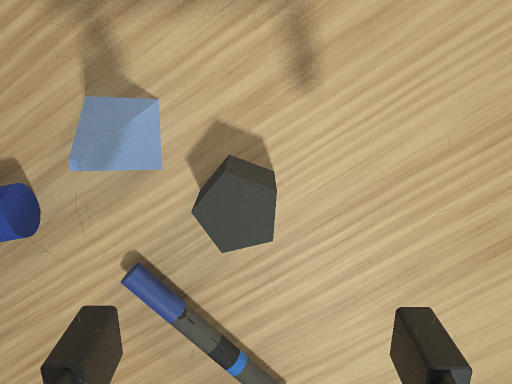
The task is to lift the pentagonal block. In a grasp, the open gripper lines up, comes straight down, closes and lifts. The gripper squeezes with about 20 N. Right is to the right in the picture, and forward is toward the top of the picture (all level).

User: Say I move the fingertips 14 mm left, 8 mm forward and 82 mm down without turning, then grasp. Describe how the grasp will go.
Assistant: The fingers miss it, and close on air.

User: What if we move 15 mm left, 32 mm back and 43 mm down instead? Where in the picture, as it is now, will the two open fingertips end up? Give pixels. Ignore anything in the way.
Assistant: (126, 326) and (319, 326)
